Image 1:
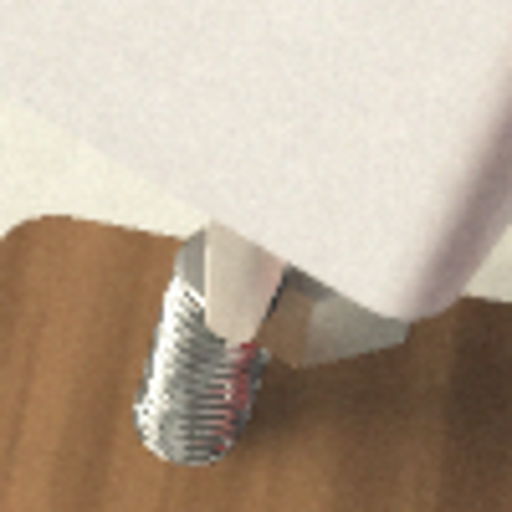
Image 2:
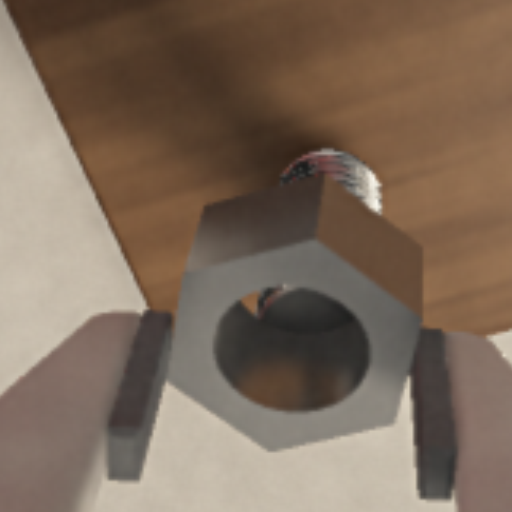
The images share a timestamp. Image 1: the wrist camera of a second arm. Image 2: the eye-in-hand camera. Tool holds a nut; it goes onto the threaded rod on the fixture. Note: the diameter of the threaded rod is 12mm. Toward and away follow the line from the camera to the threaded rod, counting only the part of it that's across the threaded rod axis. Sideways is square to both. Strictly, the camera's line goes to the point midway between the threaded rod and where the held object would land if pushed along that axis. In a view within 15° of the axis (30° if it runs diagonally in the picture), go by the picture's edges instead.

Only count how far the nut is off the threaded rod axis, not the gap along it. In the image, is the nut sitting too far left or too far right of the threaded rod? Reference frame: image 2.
Left
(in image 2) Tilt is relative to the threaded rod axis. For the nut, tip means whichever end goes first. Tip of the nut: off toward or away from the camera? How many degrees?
Toward, 4°
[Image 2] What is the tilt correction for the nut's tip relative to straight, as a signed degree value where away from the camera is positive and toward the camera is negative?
+4°
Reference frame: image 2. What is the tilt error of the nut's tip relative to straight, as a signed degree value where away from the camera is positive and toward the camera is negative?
-4°
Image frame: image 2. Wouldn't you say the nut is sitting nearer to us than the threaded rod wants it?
Yes
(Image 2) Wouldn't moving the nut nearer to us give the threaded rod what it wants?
No
